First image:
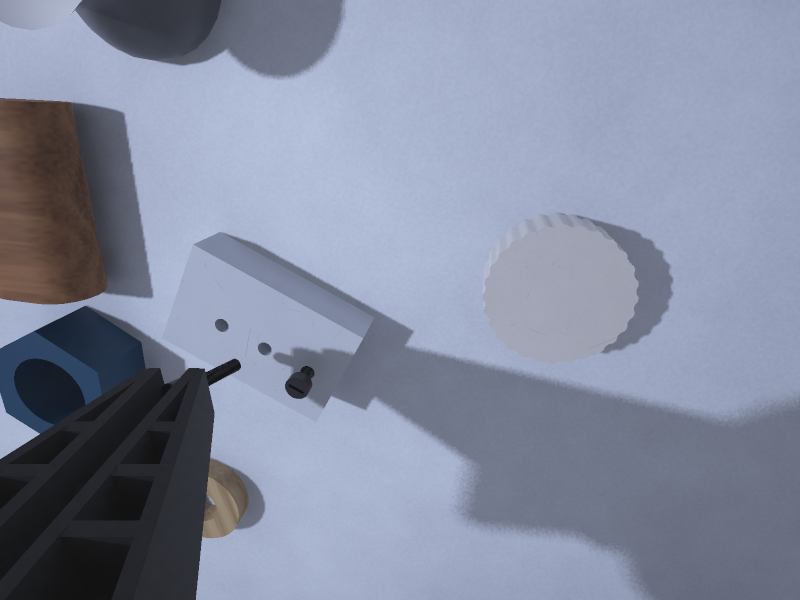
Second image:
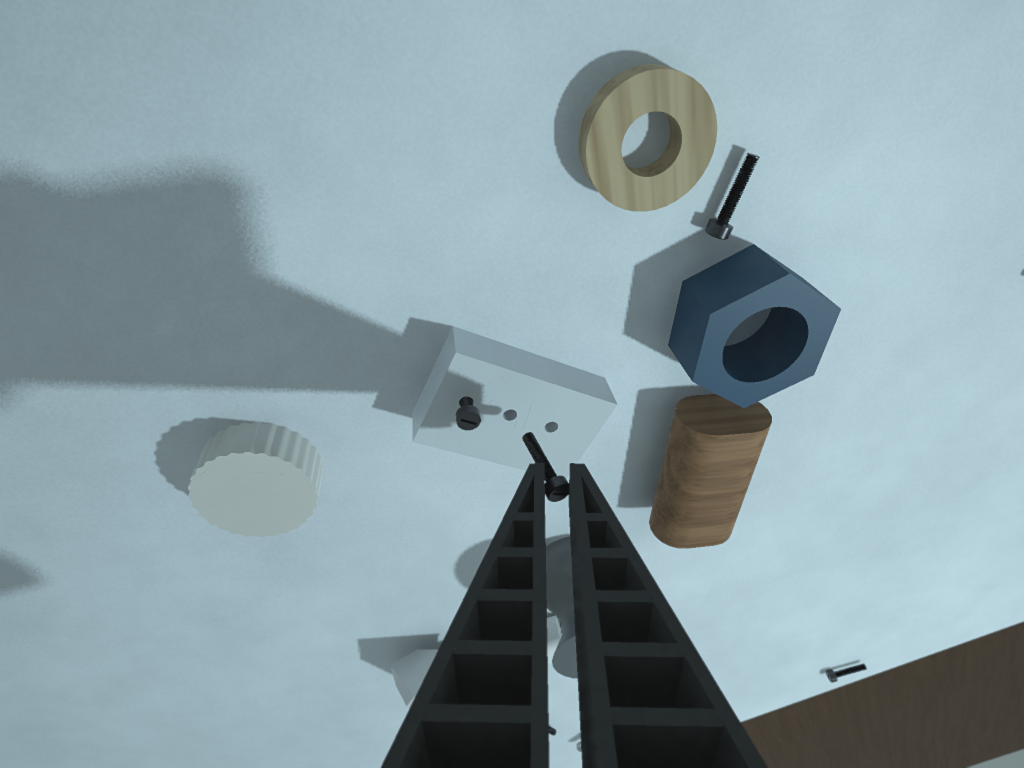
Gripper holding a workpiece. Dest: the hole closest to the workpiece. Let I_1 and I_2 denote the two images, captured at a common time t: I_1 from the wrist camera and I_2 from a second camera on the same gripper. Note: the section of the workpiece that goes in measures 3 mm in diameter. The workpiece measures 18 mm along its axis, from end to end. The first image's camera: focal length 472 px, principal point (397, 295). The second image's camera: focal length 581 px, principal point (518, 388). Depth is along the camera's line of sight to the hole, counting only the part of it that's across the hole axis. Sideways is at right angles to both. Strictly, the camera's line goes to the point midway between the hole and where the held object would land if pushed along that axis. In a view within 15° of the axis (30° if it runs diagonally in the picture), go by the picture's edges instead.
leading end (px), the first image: (236, 364)
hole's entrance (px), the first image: (264, 349)
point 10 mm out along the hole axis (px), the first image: (245, 370)
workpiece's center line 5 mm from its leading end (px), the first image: (220, 372)
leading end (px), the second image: (527, 436)
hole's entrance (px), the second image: (510, 415)
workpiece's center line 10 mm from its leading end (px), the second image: (544, 466)
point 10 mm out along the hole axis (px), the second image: (515, 441)
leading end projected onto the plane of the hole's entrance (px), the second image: (522, 414)
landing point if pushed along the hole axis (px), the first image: (252, 347)
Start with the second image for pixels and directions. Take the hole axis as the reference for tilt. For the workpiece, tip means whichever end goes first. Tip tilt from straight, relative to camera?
9° toward the camera.
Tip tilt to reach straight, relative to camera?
9° away from the camera.
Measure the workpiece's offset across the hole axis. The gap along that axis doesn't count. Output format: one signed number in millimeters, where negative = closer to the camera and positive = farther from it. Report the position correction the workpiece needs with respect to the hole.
-0.6
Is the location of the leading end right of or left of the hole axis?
right
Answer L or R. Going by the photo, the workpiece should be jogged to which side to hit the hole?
L
